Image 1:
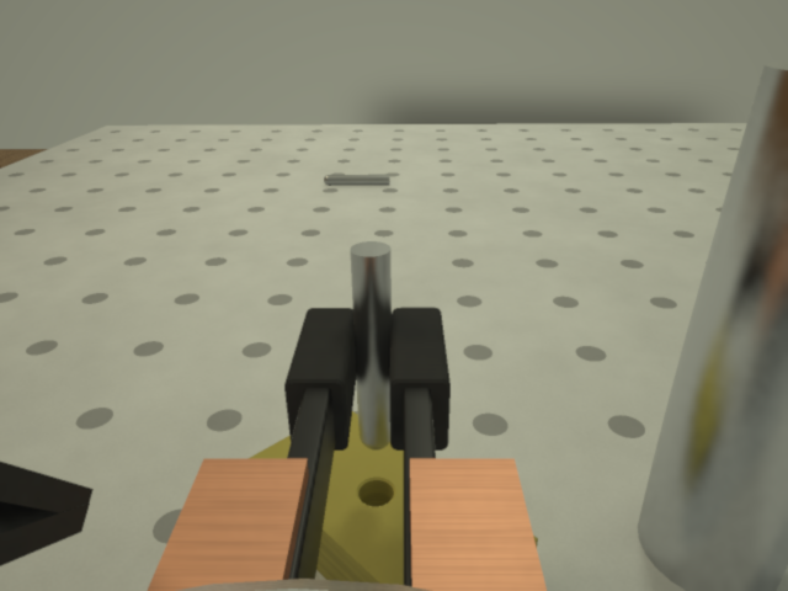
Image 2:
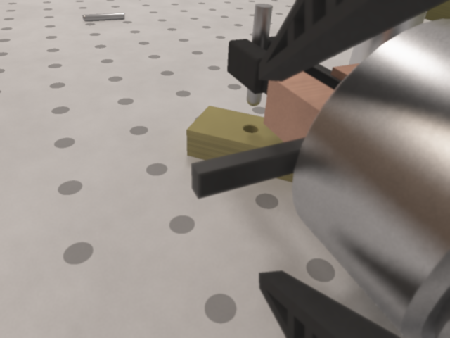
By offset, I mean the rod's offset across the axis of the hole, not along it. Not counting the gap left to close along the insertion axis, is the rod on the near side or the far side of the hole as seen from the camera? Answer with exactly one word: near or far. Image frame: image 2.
far
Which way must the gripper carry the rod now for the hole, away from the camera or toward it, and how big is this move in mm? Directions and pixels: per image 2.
Toward the camera, 0.9 mm.
